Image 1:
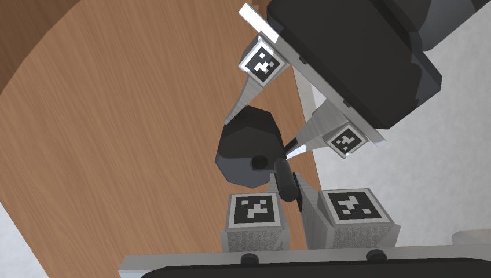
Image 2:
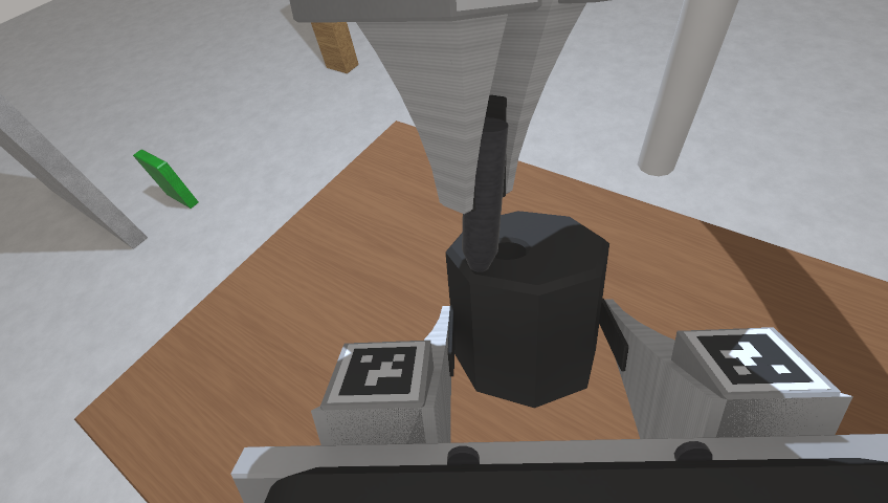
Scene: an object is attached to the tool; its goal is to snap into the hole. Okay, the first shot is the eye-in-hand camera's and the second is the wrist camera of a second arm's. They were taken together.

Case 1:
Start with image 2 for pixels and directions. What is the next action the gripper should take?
Tilt the object's tail end 5° left and 5° away from the camera, pivoting on its tip. Move the object 7.1 mm right and 9.6 mm away from the camera. Then guide it straight in.
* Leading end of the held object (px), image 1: (280, 161)
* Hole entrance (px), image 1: (259, 163)
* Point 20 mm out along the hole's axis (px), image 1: (261, 184)
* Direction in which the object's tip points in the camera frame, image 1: [0.02, -0.35, 0.94]
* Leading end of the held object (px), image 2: (479, 266)
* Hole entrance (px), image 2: (507, 248)
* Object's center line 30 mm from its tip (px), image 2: (485, 145)
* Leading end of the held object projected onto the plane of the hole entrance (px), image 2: (479, 268)
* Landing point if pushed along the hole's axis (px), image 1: (280, 160)
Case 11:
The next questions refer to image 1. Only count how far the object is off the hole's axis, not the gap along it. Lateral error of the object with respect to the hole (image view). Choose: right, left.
Right
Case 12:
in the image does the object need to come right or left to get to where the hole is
left
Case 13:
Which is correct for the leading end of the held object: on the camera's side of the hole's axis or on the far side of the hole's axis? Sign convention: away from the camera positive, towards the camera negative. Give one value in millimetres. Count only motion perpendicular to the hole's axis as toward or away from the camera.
-0.2
